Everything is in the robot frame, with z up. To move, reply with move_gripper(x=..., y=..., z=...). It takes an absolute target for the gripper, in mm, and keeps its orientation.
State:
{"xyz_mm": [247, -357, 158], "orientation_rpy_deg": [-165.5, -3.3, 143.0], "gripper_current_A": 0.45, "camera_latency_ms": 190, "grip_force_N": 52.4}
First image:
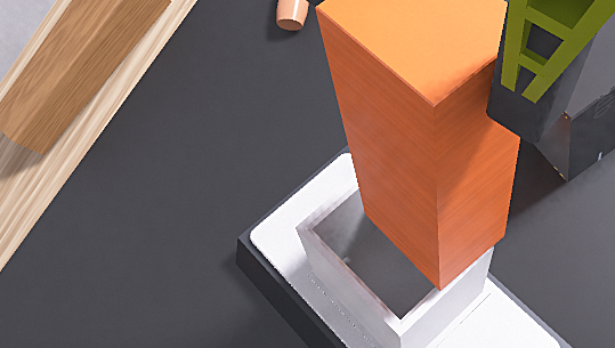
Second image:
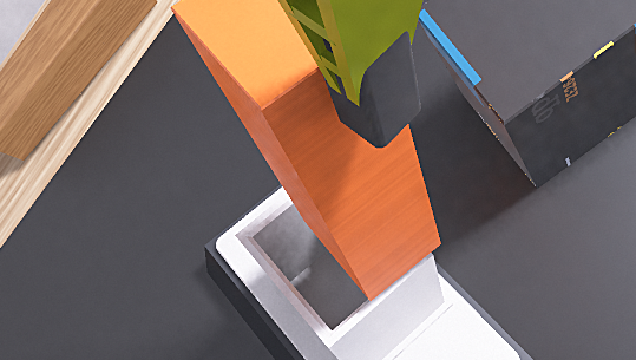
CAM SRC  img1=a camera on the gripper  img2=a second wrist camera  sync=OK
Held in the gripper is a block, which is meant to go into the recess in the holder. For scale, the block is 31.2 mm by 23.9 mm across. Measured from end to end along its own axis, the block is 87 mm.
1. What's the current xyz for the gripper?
[247, -357, 158]
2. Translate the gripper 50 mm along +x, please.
move_gripper(x=297, y=-357, z=158)
